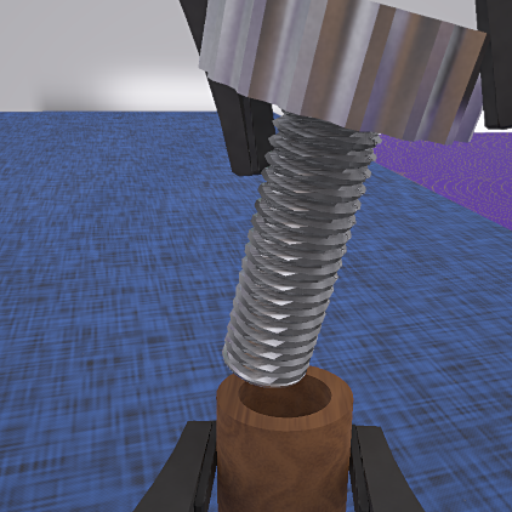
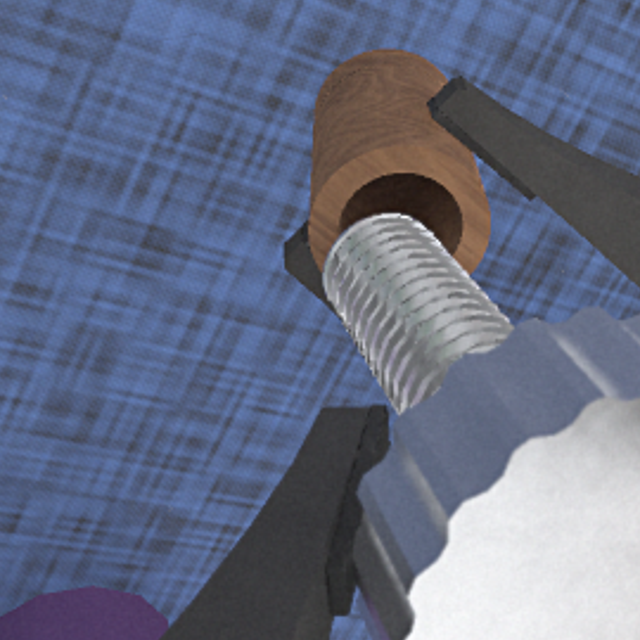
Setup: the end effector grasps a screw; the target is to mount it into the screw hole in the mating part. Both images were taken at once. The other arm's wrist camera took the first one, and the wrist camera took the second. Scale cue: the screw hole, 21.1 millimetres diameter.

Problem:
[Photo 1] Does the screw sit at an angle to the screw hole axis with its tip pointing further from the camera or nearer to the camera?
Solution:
further

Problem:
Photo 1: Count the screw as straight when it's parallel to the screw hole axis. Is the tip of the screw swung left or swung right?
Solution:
It's swung left.

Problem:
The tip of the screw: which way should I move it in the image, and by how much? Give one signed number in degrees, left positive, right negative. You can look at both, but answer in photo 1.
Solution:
-12°

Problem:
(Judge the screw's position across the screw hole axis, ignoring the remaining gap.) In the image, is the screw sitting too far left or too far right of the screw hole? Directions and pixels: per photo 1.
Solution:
Left

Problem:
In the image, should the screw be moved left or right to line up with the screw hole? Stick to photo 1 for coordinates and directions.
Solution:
Right
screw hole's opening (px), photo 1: (284, 392)
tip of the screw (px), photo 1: (264, 360)
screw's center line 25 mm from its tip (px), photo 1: (291, 264)
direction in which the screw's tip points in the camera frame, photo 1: [-0.23, 0.86, 0.46]
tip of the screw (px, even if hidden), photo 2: (379, 265)
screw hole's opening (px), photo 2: (401, 229)
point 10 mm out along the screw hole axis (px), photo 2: (405, 257)
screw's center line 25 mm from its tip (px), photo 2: (436, 343)
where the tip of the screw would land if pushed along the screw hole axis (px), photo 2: (377, 244)
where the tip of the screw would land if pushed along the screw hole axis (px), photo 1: (264, 389)

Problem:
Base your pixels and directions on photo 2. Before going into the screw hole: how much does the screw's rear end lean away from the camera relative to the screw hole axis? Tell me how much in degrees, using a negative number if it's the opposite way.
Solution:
1
